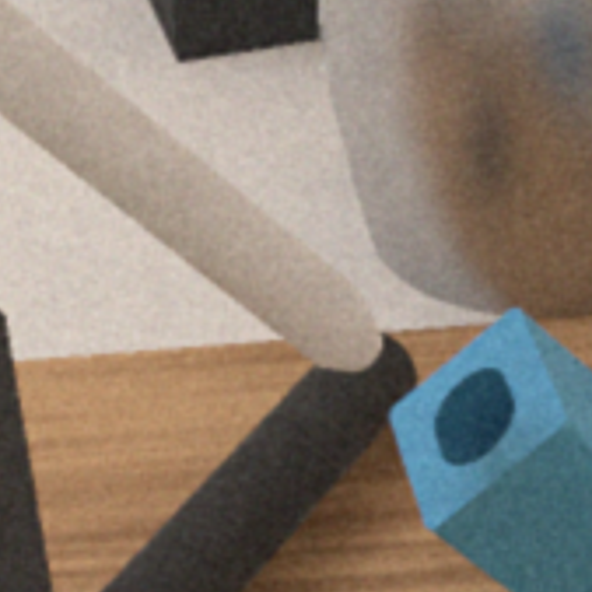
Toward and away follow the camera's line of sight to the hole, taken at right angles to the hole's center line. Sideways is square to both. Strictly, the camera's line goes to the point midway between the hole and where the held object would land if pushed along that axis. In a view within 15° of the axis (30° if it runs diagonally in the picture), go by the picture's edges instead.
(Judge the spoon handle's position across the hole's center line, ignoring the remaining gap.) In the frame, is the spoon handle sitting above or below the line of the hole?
Below

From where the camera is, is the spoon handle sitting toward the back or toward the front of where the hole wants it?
front

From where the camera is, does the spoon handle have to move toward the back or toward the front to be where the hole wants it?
back

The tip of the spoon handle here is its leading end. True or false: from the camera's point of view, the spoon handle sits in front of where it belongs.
True
